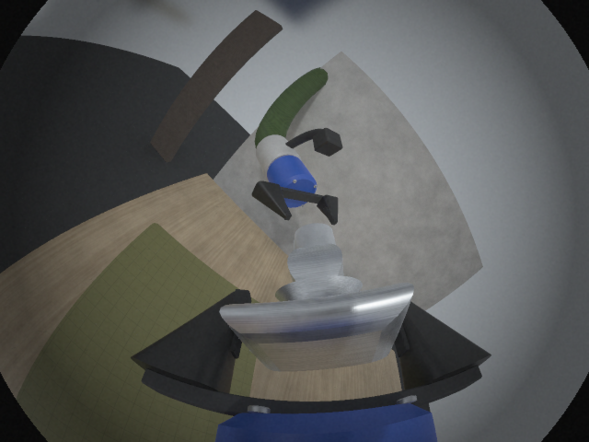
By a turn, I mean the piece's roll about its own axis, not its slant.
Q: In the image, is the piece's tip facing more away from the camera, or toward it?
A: away
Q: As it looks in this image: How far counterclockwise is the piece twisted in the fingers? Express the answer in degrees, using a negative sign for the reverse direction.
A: 13
